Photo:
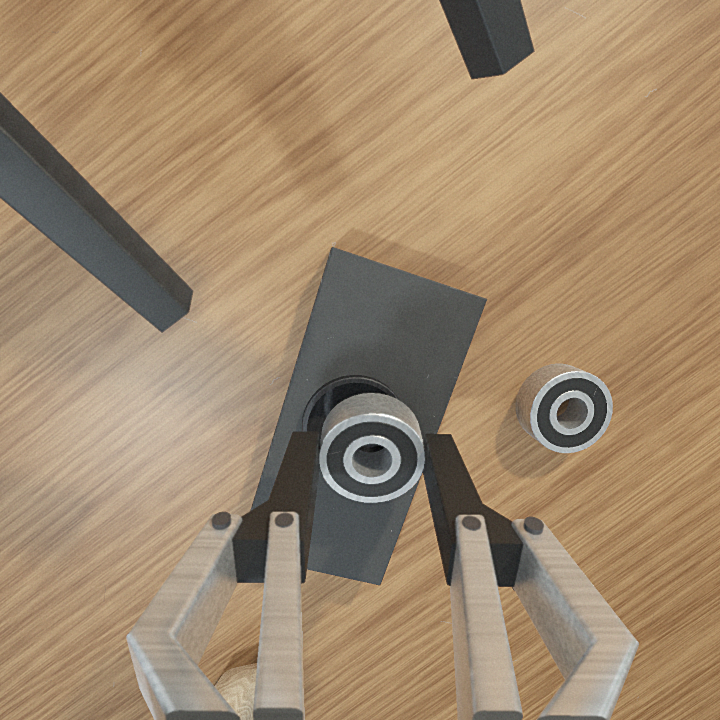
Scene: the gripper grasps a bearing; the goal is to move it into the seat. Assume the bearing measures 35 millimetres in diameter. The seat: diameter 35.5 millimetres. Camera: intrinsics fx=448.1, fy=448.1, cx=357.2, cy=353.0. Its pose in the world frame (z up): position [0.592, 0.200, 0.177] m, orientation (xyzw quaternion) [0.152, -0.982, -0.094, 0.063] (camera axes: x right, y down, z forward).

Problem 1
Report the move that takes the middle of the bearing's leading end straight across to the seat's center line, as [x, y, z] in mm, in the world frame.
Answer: [4.7, 1.6, 0.0]
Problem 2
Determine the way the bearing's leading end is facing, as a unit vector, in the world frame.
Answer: [-0.03, -0.21, -0.98]
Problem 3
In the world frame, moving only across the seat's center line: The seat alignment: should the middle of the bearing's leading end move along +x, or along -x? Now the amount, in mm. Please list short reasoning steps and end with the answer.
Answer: Move right ≈ -4.8 mm, along [-0.84, -0.55, 0.00]
Move to the far side ≈ -1.2 mm, along [-0.55, 0.84, 0.00]
x: -4.8 × -0.84 + -1.2 × -0.55 = 4.7 mm
Final answer: +x, 4.7 mm
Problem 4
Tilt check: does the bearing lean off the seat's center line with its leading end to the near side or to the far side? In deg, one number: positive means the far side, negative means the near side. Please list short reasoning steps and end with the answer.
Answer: Leading end at (370, 436)
10 mm back along its center line: (371, 453)
If it were straight, that would be at (374, 448)
The difference has a component of 4.4 px to the far side
At about 2.78 px/mm, that's 4.4 / 2.78 = 1.6 mm
Its rear end leans asin(1.6 / 10) = 9° that way, so its leading end points to the near side
Final answer: -9
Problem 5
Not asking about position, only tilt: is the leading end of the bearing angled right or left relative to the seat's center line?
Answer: Right
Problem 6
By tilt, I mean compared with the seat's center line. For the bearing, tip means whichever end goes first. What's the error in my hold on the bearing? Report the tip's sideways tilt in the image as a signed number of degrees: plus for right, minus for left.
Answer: 8°
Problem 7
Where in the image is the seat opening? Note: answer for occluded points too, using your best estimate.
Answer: (354, 428)
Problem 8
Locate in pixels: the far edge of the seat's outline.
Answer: (366, 470)
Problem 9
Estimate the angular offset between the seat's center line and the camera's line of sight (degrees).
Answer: 22°
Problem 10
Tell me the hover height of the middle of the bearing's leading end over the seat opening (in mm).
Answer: 8.7 mm
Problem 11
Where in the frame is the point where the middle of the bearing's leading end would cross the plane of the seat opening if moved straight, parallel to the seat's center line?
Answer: (368, 427)
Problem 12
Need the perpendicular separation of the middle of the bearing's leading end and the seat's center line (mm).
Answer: 4.9 mm
